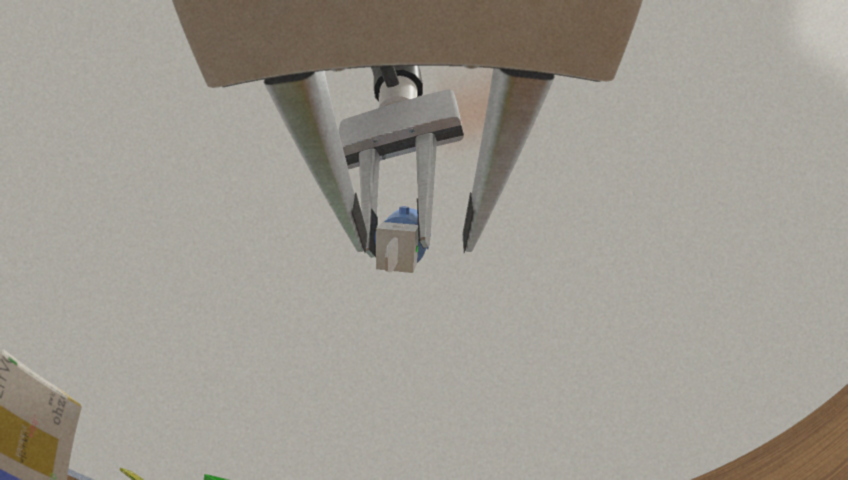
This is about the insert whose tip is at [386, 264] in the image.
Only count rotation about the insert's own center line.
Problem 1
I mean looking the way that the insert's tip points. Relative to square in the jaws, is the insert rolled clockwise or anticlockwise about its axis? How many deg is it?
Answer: 17 deg anticlockwise

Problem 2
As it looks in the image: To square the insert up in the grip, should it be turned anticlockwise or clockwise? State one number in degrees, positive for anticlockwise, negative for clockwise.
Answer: 17

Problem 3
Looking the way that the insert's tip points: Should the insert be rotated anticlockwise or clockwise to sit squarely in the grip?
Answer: clockwise

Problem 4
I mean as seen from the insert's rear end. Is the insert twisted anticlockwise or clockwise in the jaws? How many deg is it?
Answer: 17 deg anticlockwise
